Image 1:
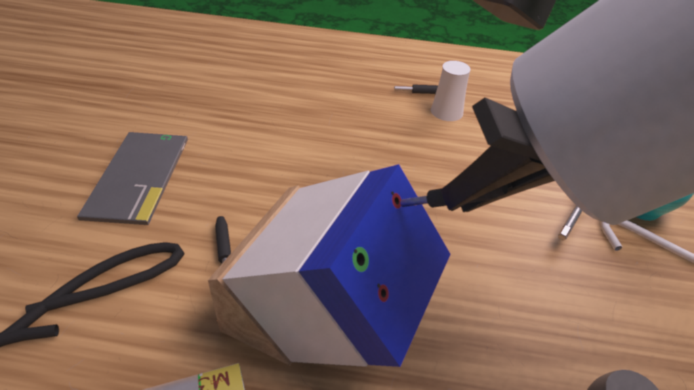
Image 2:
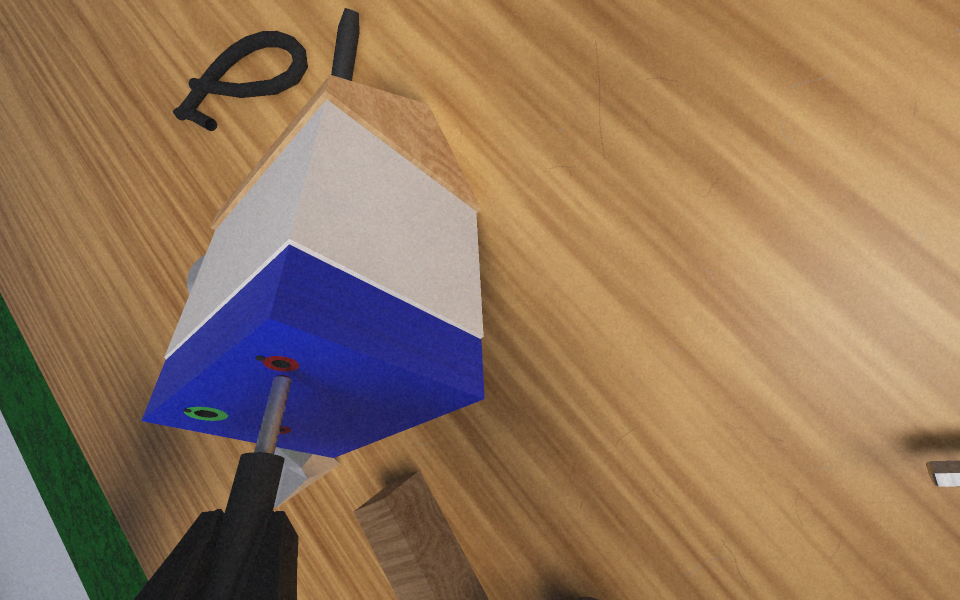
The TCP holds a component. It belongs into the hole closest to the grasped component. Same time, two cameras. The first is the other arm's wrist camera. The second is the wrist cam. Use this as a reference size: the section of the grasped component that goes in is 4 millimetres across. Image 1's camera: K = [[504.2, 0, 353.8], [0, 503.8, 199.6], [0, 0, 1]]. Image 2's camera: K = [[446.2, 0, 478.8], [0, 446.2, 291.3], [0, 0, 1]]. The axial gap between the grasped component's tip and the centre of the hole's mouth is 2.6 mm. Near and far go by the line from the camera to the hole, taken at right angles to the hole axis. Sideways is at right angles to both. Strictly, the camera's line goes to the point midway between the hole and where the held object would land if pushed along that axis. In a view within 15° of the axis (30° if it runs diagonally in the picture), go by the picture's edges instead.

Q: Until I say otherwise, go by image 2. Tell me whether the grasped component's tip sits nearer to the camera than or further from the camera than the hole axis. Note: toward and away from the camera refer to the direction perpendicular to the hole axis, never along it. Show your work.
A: Image 2: tip at (283,377), hole at (281,363)
Image 1: tip at (401,203), hole at (396,200)
Let g be the gap along the axis, d the offset away from image 2's camera, and s the offset to the right in image 2
s ≈ 1.1 mm
In image 2 it looks 2.9 mm out along the axis: 0.91 g + 0.42 d = 2.9
In image 1 it looks 1.8 mm across the axis (down is positive): 0.81 d + 0.58 s = 1.8
Solving: g = 2.5 mm, d = 1.4 mm
Final answer: further
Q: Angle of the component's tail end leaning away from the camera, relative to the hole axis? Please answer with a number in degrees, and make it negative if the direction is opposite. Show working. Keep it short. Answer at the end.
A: Tip at (283,377)
30 mm back along its center line: (247,520)
If it were straight, that would be at (251,519)
The difference has a component of 1.5 px further from the camera
At about 0.87 px/mm, that's 1.5 / 0.87 = 1.7 mm
Its tail end leans asin(1.7 / 30) = 3° that way, so its tip points nearer to the camera
Final answer: 3
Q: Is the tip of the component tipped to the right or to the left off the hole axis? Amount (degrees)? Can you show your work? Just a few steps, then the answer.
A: Tip at (283,377)
30 mm back along its center line: (247,520)
If it were straight, that would be at (251,519)
The difference has a component of 4.0 px to the left
At about 5.59 px/mm, that's 4.0 / 5.59 = 0.7 mm
Its tail end leans asin(0.7 / 30) = 1° that way, so its tip points to the right
Final answer: 1° right
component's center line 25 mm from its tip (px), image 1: (444,196)
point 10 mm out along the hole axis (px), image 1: (413,197)
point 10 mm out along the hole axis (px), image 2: (271,405)
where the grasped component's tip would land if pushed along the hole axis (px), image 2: (285,367)
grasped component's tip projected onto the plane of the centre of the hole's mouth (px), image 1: (397,204)
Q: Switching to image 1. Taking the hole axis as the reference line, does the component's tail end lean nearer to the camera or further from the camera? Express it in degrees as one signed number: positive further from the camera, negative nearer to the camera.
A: -3
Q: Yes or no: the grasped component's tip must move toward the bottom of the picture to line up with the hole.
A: no
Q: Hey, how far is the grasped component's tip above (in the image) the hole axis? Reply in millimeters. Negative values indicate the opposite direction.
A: -1.8
